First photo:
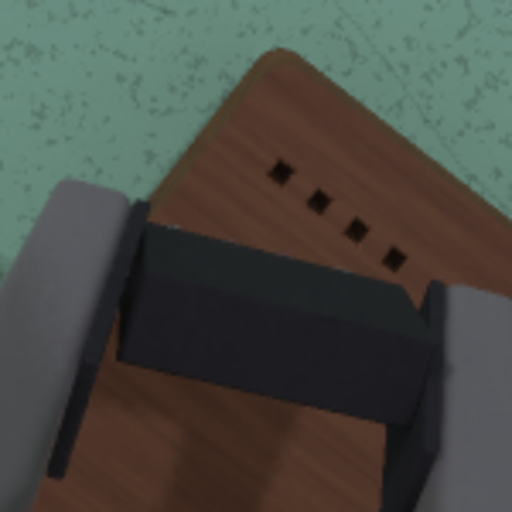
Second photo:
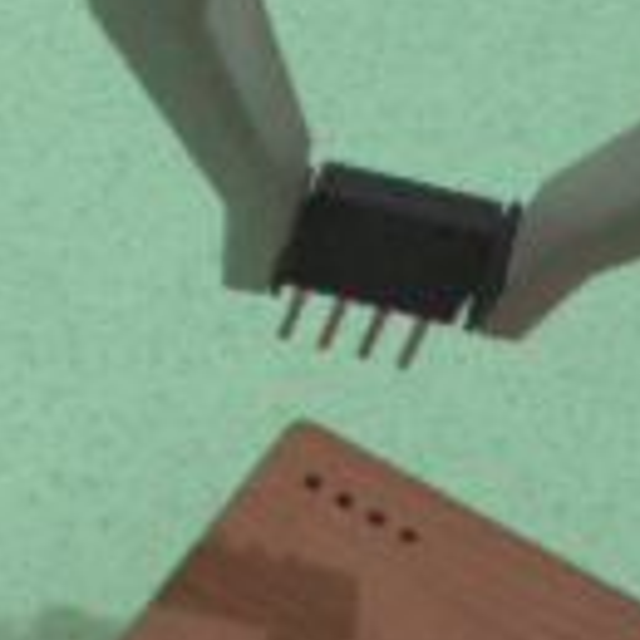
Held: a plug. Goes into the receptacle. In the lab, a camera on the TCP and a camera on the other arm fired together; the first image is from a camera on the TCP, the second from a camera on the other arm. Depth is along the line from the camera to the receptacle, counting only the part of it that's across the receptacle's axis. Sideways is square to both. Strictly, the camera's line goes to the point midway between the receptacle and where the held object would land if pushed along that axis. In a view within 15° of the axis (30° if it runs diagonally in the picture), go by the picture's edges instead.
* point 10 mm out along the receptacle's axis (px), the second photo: (380, 464)
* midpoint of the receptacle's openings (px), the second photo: (360, 509)
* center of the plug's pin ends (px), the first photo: (254, 256)

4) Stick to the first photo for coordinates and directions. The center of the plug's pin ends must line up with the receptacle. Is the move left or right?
right

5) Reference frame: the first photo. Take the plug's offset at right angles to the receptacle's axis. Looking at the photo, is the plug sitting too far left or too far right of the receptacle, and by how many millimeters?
Too far left, 10 mm
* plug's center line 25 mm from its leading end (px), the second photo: (407, 205)

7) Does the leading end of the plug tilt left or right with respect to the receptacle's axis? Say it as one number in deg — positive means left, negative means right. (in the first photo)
2

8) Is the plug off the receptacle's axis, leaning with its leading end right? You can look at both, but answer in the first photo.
no
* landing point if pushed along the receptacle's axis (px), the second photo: (287, 487)

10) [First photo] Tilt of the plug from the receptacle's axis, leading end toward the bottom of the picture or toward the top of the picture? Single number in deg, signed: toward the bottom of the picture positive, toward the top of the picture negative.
0

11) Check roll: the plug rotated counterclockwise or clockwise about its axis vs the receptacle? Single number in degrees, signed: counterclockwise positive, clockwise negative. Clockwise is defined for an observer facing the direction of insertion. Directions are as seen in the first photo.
21

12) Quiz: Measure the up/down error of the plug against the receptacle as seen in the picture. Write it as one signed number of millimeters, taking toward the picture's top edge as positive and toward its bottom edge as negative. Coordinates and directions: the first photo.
+4 mm

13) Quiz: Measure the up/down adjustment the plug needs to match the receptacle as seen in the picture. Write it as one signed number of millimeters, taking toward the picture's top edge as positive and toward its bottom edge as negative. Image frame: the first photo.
-4 mm
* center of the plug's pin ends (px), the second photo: (342, 349)
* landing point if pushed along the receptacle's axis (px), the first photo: (246, 183)
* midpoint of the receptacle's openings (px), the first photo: (338, 217)
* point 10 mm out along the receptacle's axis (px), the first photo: (346, 242)

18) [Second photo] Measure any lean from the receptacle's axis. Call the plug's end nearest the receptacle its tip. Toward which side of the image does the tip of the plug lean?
Left

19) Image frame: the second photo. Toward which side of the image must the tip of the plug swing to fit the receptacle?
Right
